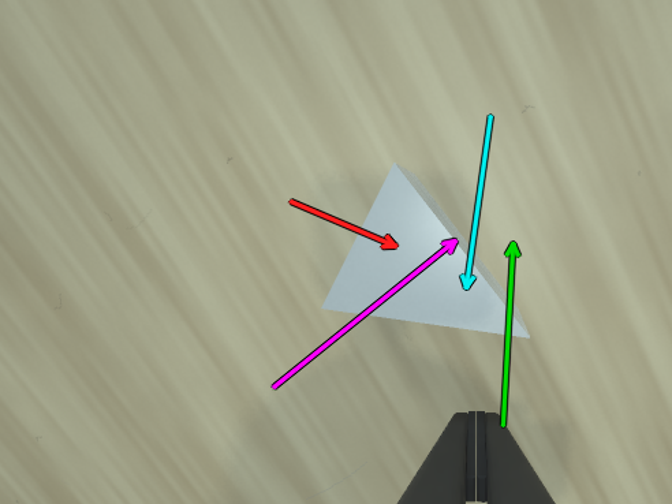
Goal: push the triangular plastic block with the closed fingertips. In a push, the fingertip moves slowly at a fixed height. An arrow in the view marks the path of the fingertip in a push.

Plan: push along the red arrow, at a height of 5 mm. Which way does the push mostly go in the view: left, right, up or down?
right

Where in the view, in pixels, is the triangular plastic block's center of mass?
(424, 264)

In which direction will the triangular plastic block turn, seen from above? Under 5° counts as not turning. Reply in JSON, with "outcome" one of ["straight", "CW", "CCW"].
{"outcome": "straight"}
